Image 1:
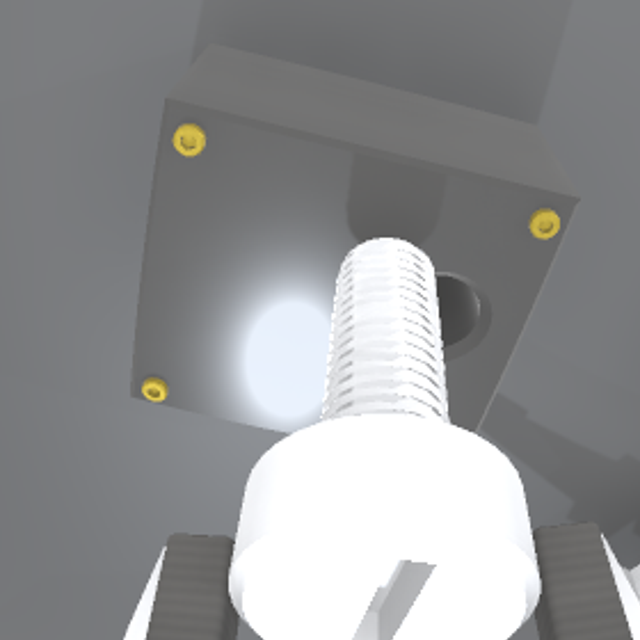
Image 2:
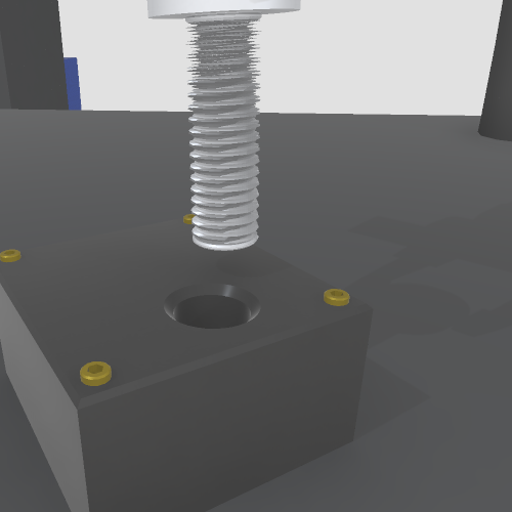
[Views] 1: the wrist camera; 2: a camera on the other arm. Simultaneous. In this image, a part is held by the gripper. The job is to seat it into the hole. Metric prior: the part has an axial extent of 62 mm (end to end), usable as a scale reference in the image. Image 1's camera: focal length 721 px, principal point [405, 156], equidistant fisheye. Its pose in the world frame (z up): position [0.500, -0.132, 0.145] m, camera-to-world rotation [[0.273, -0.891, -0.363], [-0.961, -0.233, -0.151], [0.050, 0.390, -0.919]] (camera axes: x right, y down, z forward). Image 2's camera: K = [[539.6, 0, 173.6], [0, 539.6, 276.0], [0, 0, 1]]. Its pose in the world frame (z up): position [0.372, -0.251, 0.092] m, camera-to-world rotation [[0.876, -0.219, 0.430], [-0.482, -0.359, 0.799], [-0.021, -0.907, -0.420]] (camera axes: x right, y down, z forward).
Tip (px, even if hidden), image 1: [386, 277]
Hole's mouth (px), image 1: [436, 319]
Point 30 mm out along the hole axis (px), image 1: [452, 434]
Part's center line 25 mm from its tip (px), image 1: [385, 377]
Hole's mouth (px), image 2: [211, 304]
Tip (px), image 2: [224, 239]
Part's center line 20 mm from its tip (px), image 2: [224, 155]
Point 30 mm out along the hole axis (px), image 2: [213, 166]
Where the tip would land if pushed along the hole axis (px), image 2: [224, 271]
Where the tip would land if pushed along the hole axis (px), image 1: [385, 251]
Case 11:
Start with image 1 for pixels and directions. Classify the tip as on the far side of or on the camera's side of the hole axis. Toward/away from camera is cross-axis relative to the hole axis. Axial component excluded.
Camera's side
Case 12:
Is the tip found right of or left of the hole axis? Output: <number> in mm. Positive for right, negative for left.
-7.8
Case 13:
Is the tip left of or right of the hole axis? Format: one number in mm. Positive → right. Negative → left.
-7.8
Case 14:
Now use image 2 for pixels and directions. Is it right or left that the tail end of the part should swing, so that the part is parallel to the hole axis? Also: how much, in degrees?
1.5° right
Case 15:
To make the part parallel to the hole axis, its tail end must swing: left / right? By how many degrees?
1.5° right
